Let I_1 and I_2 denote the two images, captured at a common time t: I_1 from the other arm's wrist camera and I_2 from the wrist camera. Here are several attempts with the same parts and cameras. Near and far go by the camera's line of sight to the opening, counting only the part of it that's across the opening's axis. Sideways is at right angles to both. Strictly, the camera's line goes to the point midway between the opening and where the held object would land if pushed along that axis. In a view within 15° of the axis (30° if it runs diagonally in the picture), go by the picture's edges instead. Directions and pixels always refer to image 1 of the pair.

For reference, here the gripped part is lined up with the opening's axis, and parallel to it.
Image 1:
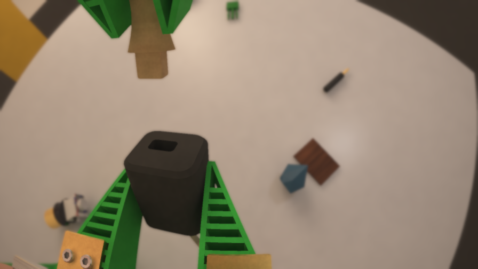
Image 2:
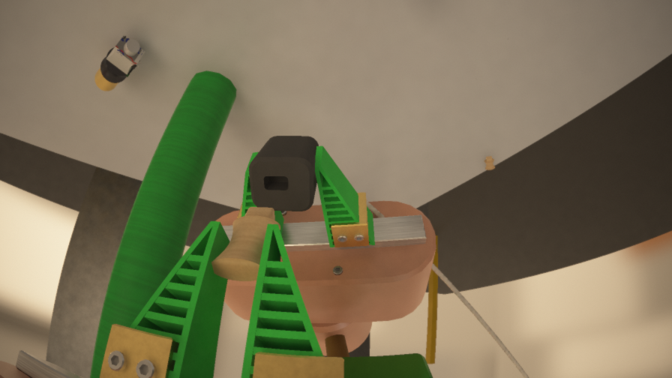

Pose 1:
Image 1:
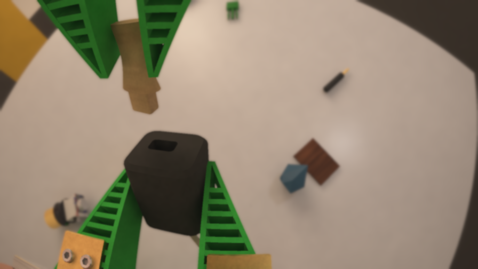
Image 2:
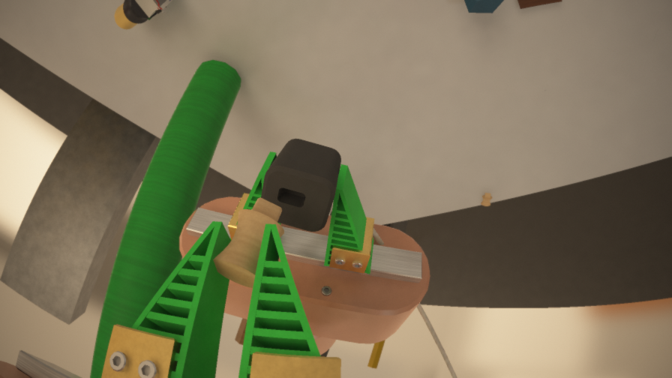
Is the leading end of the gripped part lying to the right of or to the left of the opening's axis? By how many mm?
3.5 mm left

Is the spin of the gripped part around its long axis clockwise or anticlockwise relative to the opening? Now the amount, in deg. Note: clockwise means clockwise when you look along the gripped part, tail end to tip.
12° clockwise

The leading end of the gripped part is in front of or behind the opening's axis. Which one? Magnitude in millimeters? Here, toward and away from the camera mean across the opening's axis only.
4.0 mm behind

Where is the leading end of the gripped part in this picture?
(145, 108)

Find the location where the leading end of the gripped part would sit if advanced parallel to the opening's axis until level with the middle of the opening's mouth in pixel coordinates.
(151, 140)

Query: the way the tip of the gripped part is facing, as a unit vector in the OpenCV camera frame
[-0.02, 0.78, 0.62]

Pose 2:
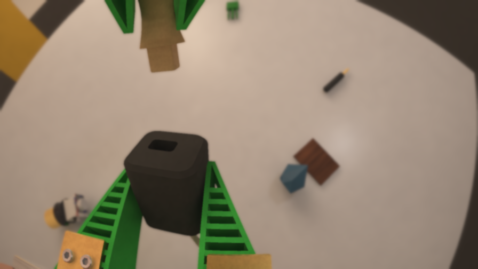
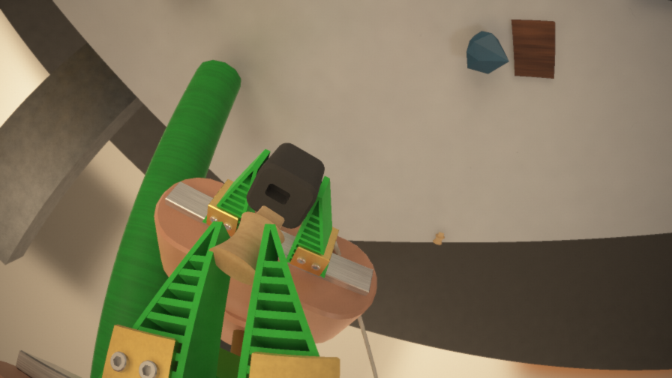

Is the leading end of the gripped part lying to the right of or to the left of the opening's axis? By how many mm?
3.9 mm right

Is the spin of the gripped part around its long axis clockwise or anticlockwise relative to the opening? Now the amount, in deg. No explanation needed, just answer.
1° clockwise

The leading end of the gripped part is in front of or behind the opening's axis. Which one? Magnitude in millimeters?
3.5 mm behind

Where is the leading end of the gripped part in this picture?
(165, 69)

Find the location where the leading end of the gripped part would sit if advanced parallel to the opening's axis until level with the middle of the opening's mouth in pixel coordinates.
(172, 138)

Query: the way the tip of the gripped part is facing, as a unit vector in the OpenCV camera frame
[0.06, 0.85, 0.52]

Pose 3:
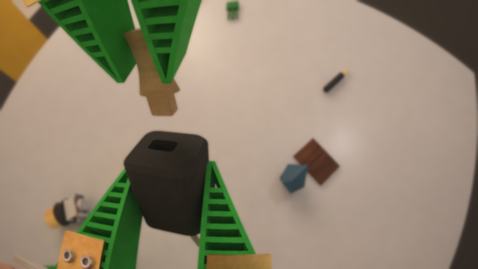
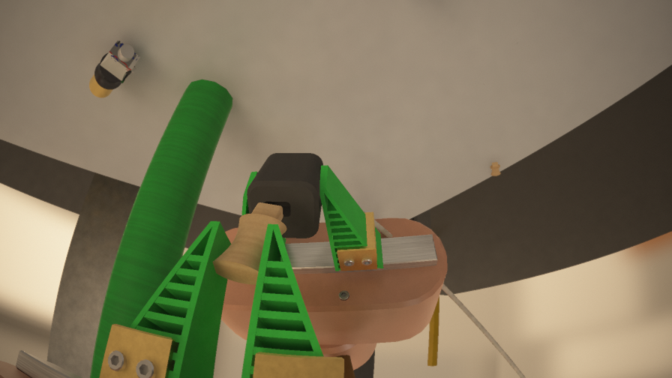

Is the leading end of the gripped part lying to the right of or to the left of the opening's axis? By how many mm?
2.4 mm right

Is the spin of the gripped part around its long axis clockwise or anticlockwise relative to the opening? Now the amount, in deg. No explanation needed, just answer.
5° clockwise

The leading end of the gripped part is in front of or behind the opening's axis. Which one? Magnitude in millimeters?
4.4 mm behind

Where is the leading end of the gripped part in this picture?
(164, 112)

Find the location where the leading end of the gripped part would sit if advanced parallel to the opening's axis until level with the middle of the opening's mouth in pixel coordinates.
(168, 137)

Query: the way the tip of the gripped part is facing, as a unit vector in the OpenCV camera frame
[0.09, 0.80, 0.59]
